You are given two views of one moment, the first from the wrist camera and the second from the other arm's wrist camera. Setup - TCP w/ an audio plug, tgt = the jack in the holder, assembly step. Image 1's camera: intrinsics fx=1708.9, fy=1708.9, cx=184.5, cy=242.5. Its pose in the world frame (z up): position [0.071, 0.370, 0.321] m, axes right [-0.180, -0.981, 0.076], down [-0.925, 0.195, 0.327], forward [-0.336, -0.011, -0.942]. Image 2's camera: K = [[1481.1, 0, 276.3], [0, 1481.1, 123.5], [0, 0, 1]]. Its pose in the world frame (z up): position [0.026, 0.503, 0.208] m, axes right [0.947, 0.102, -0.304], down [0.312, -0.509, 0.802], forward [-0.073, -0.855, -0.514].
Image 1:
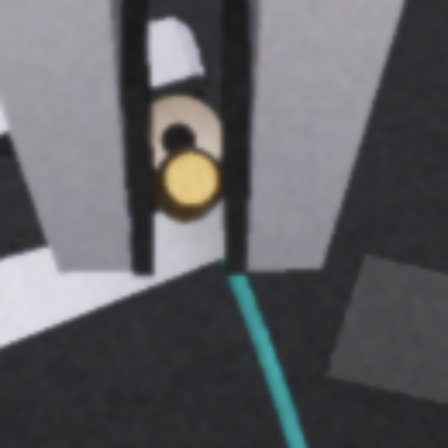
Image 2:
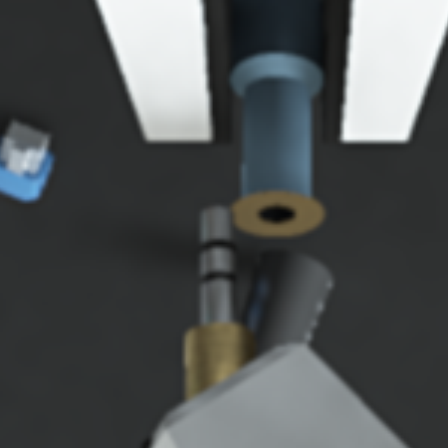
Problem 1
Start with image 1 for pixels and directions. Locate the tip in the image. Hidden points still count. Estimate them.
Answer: [183, 196]
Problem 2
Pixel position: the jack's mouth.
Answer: [178, 140]
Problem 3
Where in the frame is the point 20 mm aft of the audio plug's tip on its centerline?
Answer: [186, 188]
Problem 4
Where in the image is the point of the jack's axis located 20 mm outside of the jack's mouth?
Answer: [177, 135]
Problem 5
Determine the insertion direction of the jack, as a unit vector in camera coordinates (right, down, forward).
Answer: [0.00, -0.03, 1.00]
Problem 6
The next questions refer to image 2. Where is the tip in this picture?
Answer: [217, 209]
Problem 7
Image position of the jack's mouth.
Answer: [276, 214]
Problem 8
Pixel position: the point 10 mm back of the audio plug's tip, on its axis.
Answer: [219, 298]
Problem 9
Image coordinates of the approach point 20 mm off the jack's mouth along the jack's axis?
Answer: [276, 394]
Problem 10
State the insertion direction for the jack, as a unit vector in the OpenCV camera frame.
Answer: [0.00, -0.85, 0.53]
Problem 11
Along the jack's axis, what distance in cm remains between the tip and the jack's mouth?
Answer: 0.0 cm
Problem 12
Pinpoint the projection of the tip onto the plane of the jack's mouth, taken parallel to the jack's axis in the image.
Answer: [217, 208]
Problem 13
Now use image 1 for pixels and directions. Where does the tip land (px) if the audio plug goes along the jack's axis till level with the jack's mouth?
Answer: [183, 196]
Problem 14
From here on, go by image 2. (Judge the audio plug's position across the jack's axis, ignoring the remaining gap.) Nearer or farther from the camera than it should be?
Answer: nearer
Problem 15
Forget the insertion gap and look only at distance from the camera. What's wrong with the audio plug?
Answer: Too close to the camera.
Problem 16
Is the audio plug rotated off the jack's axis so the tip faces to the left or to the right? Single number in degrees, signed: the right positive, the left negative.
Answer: -2
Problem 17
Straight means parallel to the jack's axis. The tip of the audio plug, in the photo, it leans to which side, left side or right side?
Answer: left
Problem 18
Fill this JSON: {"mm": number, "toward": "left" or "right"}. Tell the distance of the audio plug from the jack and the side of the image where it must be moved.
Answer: {"mm": 6, "toward": "right"}
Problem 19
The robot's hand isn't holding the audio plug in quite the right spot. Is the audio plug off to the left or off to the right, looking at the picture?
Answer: It's off to the left.
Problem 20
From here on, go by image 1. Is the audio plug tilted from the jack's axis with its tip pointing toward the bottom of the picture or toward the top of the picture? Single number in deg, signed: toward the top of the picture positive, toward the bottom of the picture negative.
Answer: -3
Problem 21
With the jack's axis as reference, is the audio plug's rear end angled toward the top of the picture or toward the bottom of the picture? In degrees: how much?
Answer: up, 3°
